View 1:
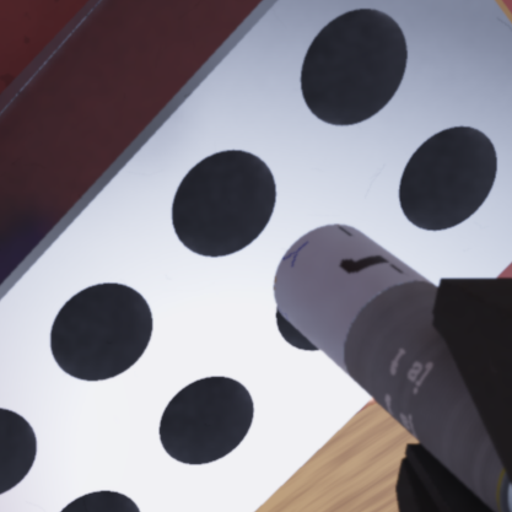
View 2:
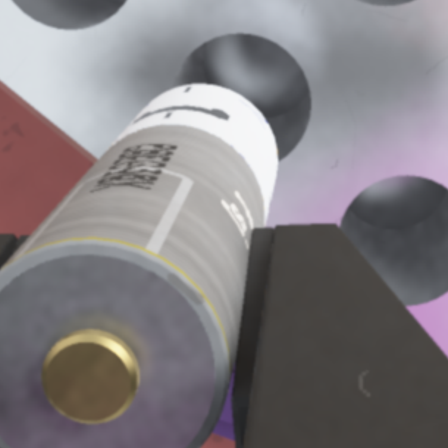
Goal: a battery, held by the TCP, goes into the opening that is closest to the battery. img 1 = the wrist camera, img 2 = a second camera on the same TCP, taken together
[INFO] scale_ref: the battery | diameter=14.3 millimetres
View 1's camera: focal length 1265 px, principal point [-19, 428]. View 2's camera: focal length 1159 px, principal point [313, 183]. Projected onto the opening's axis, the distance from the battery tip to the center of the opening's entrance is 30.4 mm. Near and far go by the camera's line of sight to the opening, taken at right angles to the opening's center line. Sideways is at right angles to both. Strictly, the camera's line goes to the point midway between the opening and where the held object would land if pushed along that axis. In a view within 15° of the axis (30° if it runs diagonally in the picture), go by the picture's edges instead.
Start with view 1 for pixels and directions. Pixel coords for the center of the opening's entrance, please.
[224, 204]

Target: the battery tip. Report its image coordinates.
[322, 275]

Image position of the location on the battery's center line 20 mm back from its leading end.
[404, 341]

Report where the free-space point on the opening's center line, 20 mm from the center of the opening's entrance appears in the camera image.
[283, 254]

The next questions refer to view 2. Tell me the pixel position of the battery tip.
[202, 158]

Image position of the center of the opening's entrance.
[241, 103]

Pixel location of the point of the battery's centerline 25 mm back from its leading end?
[163, 234]

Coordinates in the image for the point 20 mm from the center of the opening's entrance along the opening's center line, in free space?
[225, 138]

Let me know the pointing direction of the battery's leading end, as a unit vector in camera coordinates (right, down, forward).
[0.02, -0.24, 0.97]

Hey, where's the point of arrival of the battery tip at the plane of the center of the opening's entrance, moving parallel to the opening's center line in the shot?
[231, 101]

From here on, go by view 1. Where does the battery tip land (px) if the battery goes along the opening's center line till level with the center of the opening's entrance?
[226, 196]
